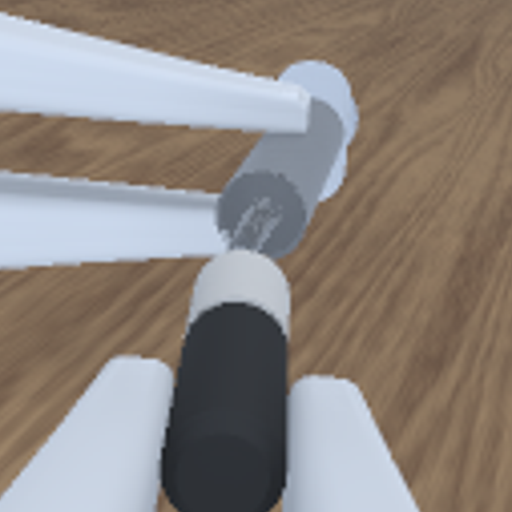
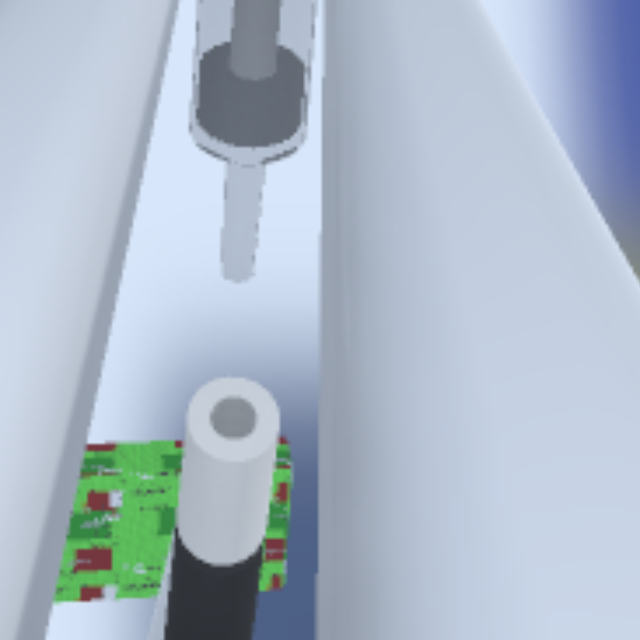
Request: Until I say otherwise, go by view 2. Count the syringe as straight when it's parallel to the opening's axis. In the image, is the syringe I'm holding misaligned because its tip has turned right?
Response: Yes
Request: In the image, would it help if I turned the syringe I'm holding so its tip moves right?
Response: No
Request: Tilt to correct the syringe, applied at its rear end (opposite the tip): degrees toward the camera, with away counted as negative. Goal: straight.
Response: 6.9°
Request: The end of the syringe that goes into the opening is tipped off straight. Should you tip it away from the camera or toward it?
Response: away
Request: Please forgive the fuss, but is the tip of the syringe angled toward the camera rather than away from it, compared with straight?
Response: Yes
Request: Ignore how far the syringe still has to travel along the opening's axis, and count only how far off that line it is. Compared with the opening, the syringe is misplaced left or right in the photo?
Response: Left
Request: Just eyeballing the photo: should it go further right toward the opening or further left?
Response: It should go further right.
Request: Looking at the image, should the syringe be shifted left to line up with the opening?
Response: No
